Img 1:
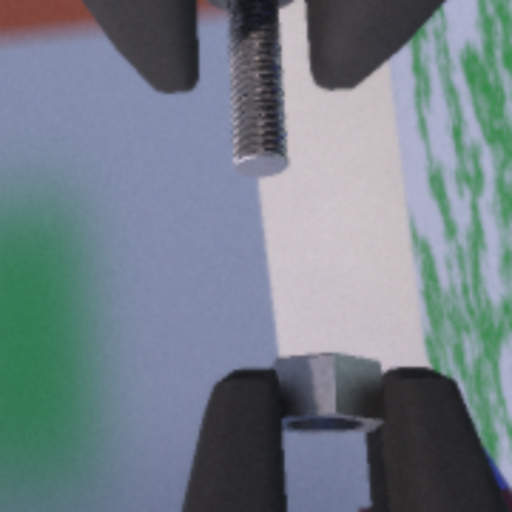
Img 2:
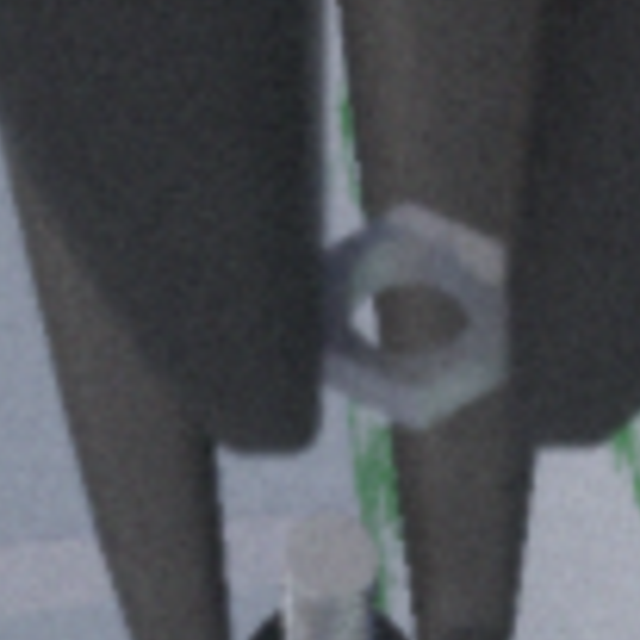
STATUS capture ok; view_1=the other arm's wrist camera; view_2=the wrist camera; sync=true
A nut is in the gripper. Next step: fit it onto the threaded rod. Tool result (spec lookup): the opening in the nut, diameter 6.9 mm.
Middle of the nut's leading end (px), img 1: [323, 365]
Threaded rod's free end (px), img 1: [261, 167]
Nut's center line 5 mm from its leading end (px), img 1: [325, 423]
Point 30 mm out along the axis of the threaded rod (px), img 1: [276, 480]
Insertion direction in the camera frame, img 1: [-0.03, -0.83, 0.55]
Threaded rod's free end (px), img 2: [330, 555]
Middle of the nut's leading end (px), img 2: [411, 338]
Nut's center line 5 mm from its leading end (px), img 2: [412, 295]
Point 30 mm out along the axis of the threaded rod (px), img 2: [334, 321]
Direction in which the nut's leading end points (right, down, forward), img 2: [0.01, 0.49, 0.87]
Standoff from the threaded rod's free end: 20.9 mm
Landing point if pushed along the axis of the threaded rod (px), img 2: [399, 497]
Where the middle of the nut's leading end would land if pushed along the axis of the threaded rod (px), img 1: [307, 153]

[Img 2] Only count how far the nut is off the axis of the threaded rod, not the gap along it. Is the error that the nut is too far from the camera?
Yes

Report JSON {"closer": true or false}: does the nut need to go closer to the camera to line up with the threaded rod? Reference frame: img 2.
{"closer": true}

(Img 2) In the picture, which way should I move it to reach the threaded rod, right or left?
left

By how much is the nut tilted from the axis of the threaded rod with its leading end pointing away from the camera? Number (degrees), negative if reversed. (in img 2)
2

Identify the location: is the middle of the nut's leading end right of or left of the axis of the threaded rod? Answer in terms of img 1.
Right

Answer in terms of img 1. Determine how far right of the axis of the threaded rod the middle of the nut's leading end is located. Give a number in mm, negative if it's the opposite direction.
4.9
